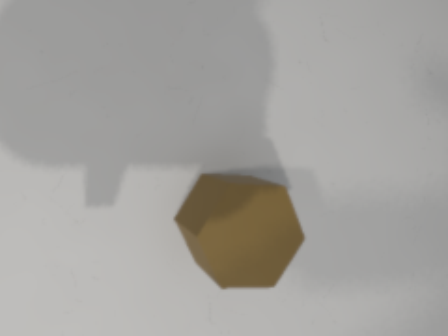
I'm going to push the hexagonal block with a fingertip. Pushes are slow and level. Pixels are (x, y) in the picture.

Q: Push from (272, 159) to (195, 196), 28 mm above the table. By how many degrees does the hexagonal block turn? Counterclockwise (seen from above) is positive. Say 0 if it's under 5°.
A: 21
